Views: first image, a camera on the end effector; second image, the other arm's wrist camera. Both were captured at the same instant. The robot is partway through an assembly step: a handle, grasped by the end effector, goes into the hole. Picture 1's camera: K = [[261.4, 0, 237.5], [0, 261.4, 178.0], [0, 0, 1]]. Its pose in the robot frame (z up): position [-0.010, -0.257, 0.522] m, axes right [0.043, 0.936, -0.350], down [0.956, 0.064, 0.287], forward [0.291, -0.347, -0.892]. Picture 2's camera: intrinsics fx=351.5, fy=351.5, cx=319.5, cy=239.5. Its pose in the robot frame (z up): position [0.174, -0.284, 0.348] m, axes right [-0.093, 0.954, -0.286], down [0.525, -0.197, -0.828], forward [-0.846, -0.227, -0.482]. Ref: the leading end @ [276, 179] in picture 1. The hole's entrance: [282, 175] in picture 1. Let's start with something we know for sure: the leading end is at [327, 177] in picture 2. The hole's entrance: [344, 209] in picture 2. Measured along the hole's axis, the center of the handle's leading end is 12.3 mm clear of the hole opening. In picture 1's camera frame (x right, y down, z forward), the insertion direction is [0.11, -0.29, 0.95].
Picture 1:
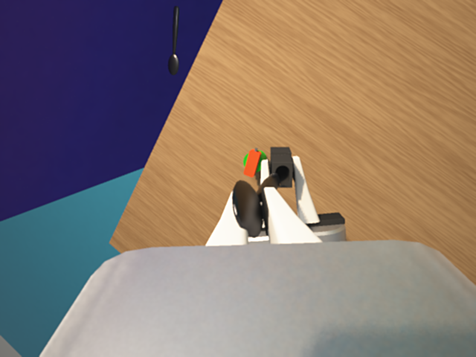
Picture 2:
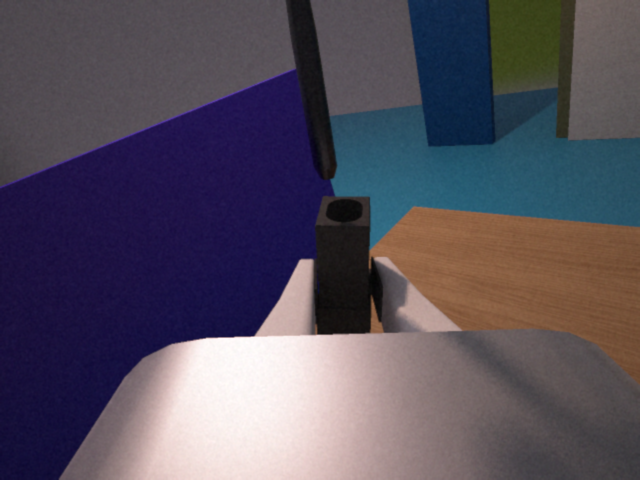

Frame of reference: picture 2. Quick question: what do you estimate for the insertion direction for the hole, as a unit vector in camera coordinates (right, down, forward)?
[0.04, 0.85, 0.52]
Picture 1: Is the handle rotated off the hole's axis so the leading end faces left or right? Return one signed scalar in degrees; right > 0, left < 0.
7.0
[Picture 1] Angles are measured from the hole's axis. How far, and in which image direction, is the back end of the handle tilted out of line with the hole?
7.0° to the left
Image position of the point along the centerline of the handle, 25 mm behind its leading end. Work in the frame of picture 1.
[272, 183]
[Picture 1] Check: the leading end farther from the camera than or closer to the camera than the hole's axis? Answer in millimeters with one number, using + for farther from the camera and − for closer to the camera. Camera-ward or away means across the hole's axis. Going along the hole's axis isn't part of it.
-1.1
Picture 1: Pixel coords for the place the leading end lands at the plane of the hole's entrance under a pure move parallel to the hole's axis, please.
[275, 175]
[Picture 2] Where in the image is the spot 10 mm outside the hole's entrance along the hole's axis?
[344, 184]
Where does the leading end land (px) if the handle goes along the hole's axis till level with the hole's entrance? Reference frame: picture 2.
[328, 209]
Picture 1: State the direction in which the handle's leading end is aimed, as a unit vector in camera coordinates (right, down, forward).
[0.26, -0.12, 0.96]
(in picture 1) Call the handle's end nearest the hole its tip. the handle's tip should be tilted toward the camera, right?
yes
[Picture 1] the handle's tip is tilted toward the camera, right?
no
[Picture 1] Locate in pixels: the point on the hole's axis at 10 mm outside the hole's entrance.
[283, 178]
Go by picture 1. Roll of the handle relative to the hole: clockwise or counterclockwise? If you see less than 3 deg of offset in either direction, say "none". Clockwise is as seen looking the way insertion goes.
Counterclockwise
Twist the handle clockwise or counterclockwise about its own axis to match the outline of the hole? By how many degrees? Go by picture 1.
23.1 deg clockwise
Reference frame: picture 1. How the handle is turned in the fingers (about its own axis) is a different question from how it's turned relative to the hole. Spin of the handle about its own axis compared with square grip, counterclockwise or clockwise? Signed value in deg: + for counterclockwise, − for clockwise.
20.6
